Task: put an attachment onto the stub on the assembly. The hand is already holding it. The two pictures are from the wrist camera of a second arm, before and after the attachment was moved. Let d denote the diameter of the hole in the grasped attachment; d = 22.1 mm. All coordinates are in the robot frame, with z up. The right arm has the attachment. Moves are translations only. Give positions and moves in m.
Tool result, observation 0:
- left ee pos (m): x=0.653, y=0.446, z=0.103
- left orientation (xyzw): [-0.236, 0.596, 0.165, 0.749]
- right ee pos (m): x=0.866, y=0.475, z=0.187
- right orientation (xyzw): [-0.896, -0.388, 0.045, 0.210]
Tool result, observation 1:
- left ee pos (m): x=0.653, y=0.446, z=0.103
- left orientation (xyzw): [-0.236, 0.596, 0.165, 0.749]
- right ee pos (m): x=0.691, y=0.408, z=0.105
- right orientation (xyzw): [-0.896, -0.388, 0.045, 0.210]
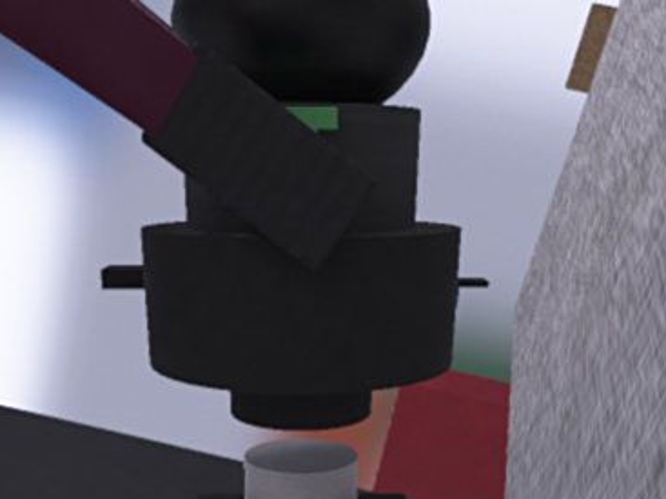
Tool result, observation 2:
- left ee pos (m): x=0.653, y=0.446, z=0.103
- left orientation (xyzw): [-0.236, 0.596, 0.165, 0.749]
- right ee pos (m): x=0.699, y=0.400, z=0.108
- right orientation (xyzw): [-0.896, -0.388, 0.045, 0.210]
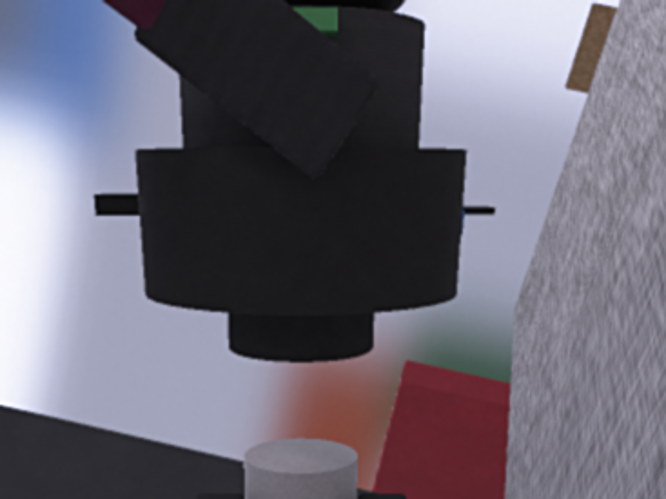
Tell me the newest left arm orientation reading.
[-0.236, 0.596, 0.165, 0.749]

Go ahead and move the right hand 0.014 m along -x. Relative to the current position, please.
x=-0.014, y=0.000, z=0.000
